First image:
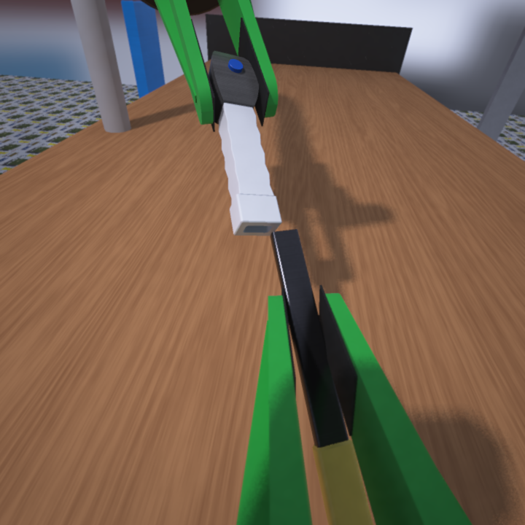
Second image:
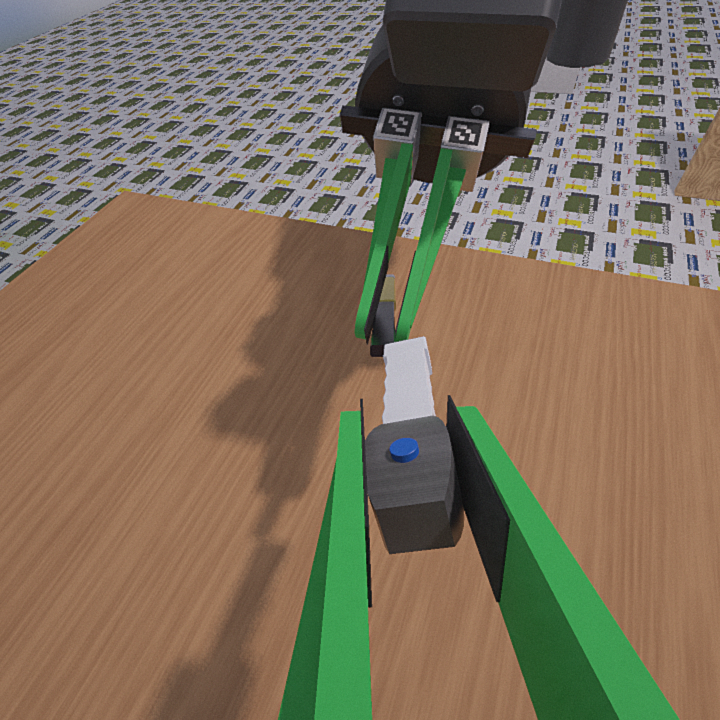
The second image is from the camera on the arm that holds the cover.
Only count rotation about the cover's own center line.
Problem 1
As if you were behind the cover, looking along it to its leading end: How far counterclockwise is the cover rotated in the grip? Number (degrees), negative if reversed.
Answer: 12.6
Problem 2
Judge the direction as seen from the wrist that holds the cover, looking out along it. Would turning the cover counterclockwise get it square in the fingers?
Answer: No
